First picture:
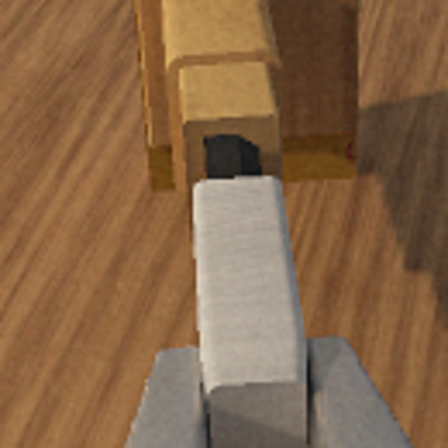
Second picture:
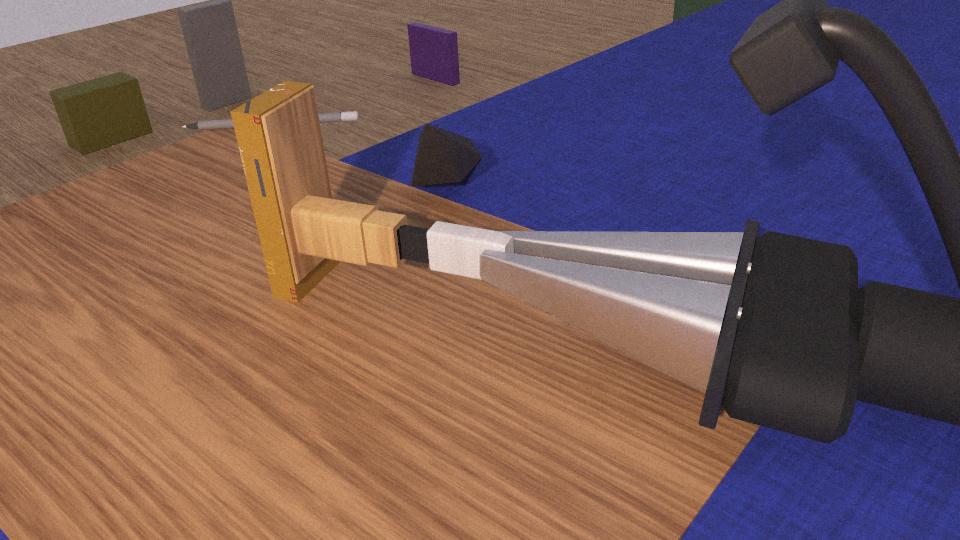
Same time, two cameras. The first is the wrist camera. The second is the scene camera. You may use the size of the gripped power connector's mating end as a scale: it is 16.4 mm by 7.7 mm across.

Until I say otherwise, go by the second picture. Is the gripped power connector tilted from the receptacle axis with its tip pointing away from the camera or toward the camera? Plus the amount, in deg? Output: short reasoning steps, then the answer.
If it were straight, the gripped power connector would be seen about 64° from end-on
It's seen about 63° from end-on
Its back end leans 64 - 63 = 1° toward the camera, so its tip points away from the camera
So: away, 1°
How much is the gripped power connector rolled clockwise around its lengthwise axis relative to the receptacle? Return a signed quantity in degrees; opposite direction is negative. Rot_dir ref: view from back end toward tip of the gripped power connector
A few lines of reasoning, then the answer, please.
Across its tip, its midline runs from (402, 225) to (405, 254)
Matched to the receptacle, that would run from (402, 225) to (405, 254)
So it's rolled about 0°
So: 0
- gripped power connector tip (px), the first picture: (233, 180)
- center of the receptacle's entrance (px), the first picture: (233, 182)
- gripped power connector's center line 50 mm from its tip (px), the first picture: (256, 420)
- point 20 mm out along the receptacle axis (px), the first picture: (244, 263)
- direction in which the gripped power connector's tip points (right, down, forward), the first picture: [-0.04, -0.64, 0.77]
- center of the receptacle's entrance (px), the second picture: (402, 241)
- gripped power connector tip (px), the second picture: (404, 240)
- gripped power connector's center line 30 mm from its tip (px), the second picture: (461, 250)
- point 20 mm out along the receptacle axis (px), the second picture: (440, 248)
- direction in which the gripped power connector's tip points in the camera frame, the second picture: [-0.92, -0.18, 0.35]
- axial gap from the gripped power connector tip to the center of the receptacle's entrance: 1.3 mm
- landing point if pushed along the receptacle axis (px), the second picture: (401, 239)
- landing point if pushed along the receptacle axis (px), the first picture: (232, 175)
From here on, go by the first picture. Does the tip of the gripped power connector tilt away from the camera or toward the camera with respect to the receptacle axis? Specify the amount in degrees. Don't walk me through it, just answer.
0°
